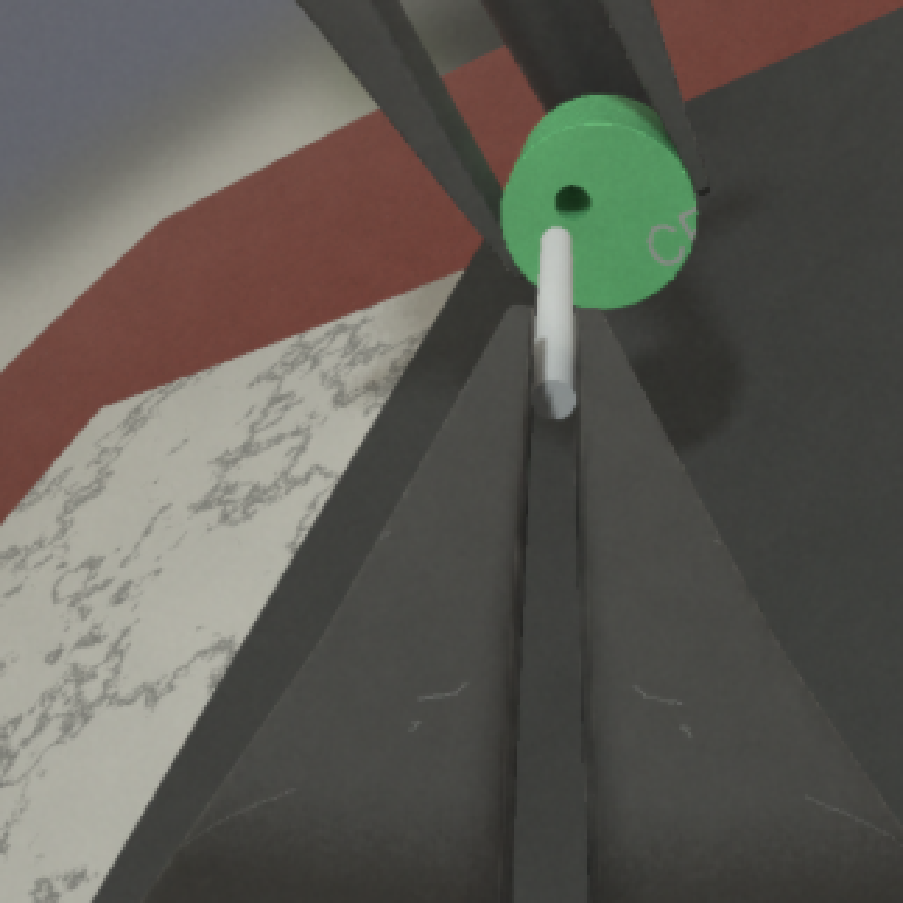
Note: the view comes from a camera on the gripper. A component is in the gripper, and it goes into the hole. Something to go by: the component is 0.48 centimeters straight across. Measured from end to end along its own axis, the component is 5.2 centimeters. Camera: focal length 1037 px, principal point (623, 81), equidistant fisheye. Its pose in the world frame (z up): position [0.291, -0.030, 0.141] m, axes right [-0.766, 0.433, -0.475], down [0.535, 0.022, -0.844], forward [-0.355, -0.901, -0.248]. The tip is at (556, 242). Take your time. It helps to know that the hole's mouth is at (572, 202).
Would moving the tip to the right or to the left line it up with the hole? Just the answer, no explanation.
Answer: Right

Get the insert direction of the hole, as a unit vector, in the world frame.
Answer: [-0.45, -0.89, -0.11]

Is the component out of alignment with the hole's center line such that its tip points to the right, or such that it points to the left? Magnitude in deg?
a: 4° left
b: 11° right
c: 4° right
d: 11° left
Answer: a

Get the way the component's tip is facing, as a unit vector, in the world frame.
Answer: [-0.40, -0.91, -0.07]

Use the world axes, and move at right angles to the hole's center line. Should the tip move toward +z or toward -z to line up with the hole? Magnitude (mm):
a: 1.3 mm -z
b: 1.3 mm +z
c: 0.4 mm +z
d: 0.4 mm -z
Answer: a
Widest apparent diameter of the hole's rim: 37 px
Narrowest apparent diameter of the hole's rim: 35 px
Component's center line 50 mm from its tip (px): (553, 389)
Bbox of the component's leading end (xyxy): [541, 227, 572, 256]
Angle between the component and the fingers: 0°
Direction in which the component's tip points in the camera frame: [-0.05, -0.17, 0.98]
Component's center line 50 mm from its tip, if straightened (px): (523, 387)
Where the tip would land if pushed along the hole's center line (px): (566, 197)
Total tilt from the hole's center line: 4°
